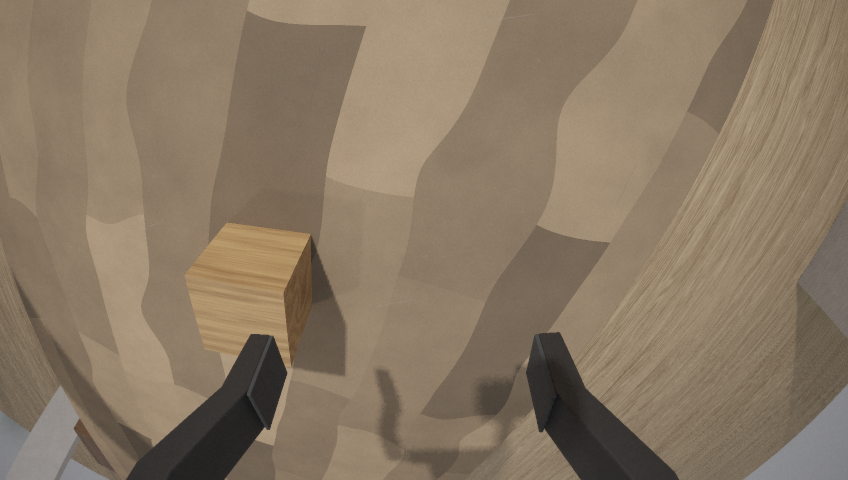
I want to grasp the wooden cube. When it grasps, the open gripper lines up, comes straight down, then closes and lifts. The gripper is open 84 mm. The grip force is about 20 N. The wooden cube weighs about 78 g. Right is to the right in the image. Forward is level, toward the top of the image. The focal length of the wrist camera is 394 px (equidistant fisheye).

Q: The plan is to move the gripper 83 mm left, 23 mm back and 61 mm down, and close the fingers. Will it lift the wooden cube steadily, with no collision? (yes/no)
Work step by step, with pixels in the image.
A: Open fingertips: (186, 289) and (327, 292)
Their height above the table: 31 mm
Way in: clear.
The fingers overlap it by 20 mm from their tips.
Width at the pads: 54 mm
Once gripped, the pads press on it about 10° from head-on.
Weight: about 78 g
Center of mass: (255, 292), 5 mm horizontally from the middle of where it's gripped
The pads can hold that.
Answer: yes

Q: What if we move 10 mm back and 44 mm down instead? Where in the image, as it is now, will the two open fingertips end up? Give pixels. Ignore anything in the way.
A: (313, 296) and (505, 294)

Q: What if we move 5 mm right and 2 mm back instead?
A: (295, 360) and (542, 357)

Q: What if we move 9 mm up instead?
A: (274, 373) and (534, 373)

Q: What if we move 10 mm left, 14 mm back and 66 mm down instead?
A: (305, 275) and (476, 273)

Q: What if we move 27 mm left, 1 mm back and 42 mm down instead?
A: (251, 281) and (443, 280)

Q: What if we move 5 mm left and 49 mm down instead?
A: (301, 271) and (495, 269)

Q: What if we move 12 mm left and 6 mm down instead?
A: (256, 340) and (493, 342)

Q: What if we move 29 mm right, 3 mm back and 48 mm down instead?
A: (379, 280) and (569, 275)
